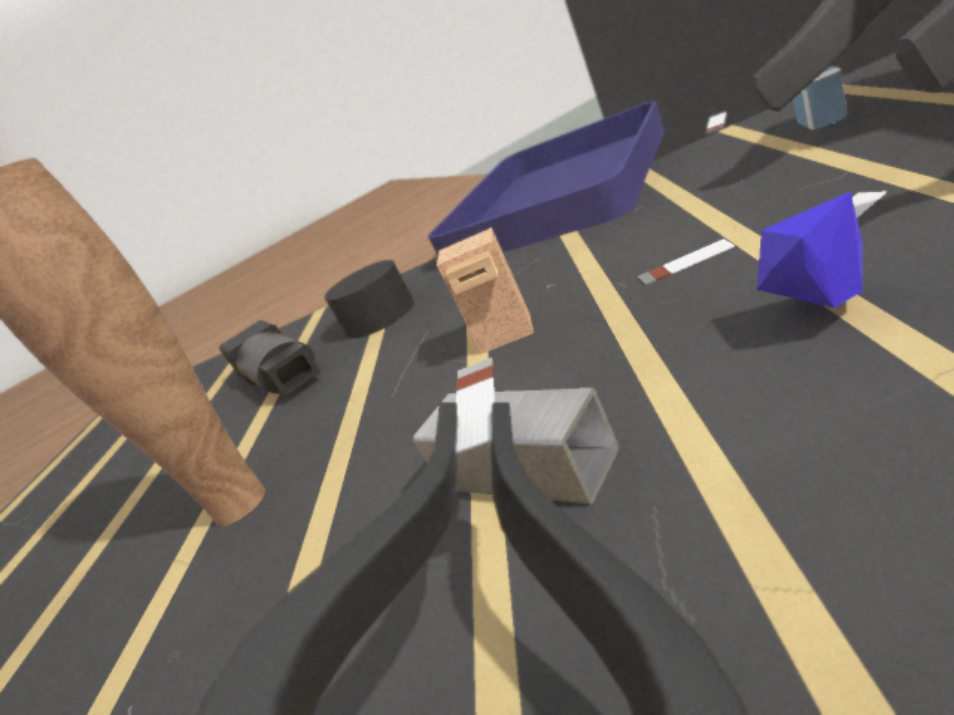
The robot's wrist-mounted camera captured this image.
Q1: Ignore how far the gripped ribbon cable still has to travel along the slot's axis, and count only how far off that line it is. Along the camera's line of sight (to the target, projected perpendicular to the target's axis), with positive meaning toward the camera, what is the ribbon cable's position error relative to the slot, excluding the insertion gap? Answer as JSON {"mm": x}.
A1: {"mm": 1}

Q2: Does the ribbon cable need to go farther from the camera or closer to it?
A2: Farther from the camera, by 1 mm.

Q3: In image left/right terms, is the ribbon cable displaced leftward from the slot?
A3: No

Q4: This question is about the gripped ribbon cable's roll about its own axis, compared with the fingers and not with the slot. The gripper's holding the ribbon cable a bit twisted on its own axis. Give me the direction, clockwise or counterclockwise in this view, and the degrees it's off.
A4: Counterclockwise, 24°

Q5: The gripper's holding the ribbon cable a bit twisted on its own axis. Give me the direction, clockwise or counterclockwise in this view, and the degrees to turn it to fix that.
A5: Clockwise, 24°

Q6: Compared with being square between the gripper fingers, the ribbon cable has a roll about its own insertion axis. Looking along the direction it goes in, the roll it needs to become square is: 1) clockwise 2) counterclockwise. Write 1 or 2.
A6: 1
